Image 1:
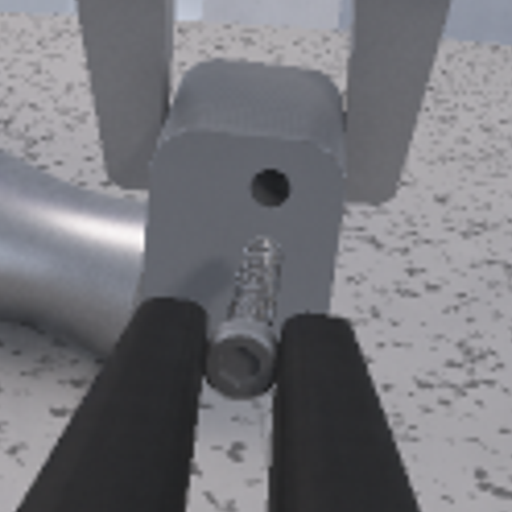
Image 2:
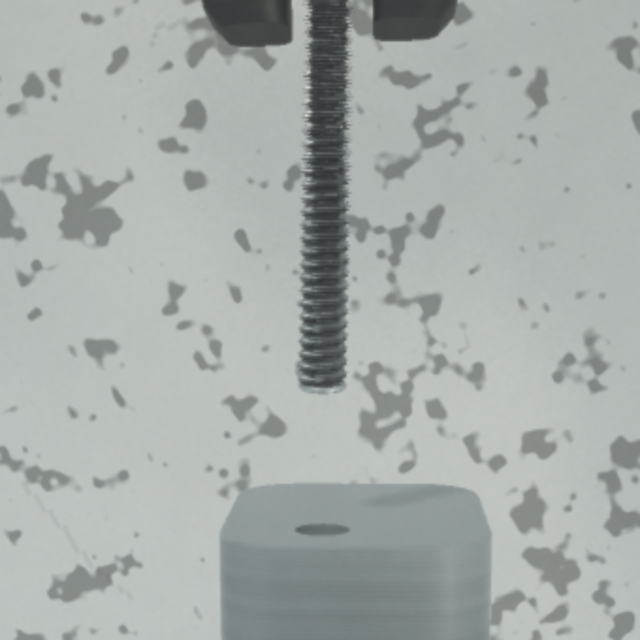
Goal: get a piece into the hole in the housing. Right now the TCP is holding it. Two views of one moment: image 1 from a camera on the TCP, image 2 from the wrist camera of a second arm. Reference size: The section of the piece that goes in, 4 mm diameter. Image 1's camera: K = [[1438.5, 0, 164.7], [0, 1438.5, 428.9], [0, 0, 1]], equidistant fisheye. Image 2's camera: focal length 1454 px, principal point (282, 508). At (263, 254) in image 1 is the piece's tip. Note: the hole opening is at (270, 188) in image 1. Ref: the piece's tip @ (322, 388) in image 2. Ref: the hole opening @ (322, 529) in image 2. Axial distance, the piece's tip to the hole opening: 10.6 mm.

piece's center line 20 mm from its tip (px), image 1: (250, 316)
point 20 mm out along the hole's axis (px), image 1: (262, 260)
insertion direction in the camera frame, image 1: [0.11, -0.49, 0.86]
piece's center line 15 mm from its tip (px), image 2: (325, 195)
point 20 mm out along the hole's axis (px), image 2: (321, 270)
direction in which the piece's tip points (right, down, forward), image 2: [-0.01, 0.95, 0.31]
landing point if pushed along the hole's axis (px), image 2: (322, 520)
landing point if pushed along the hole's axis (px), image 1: (268, 217)

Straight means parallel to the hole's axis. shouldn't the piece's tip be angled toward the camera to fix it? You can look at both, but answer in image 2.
yes

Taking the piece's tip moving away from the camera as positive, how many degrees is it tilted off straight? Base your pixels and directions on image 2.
7°

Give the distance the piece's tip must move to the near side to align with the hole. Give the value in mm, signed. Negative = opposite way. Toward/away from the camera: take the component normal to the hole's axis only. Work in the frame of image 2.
3.3

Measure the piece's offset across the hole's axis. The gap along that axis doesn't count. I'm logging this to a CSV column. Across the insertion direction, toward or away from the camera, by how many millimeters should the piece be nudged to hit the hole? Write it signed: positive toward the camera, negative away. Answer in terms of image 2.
3.3

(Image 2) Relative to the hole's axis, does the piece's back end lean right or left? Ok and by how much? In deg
right, 1°

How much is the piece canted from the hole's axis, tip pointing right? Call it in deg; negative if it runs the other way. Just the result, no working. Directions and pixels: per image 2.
-1

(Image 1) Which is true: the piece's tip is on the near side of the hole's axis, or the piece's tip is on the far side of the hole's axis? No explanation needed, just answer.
far side

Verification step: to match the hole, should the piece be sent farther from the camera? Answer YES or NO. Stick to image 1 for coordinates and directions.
NO
